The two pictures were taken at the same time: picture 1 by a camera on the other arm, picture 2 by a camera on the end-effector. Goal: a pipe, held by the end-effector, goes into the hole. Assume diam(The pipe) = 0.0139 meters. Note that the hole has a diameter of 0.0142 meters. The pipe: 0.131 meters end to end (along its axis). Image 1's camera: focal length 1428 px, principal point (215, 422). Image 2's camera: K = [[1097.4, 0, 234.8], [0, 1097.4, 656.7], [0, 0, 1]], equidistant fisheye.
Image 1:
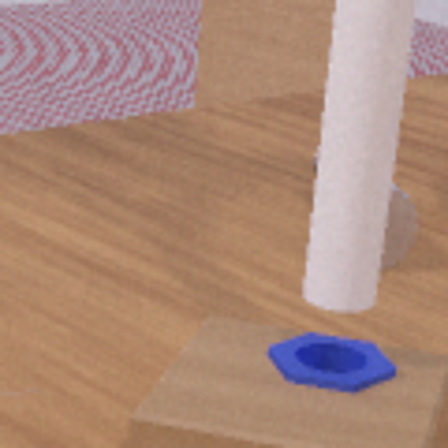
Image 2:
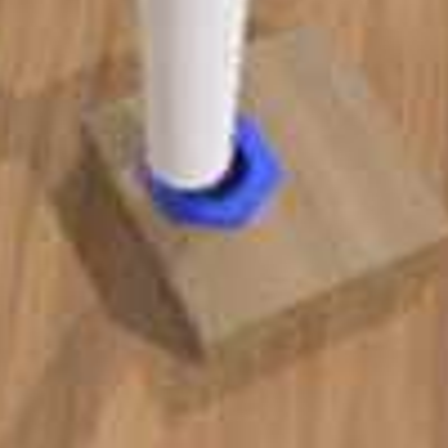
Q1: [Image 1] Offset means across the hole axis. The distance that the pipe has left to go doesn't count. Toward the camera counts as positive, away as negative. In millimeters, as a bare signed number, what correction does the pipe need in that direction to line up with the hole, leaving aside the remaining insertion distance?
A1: 4.6
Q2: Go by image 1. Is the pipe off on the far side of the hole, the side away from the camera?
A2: Yes
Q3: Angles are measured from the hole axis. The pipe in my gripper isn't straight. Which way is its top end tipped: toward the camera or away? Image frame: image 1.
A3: Toward the camera.
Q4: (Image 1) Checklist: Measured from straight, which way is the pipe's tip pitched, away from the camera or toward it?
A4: The tip is pitched 2° away from the camera.
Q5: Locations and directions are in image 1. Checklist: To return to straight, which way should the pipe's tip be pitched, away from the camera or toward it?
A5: The tip should be pitched 2° toward the camera.
